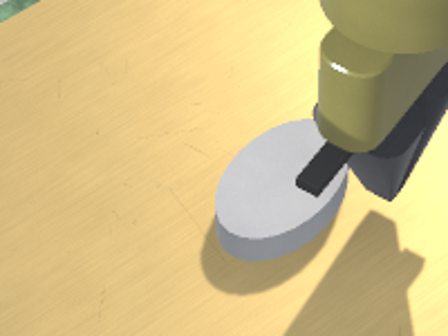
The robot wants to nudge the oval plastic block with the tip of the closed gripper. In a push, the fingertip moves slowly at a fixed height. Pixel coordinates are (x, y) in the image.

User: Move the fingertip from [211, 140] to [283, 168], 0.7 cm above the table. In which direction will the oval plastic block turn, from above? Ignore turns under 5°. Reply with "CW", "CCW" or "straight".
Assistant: CW

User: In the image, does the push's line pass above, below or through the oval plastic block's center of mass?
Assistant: Above it

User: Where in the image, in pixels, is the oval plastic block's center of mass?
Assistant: [282, 188]

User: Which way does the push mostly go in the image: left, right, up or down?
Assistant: right
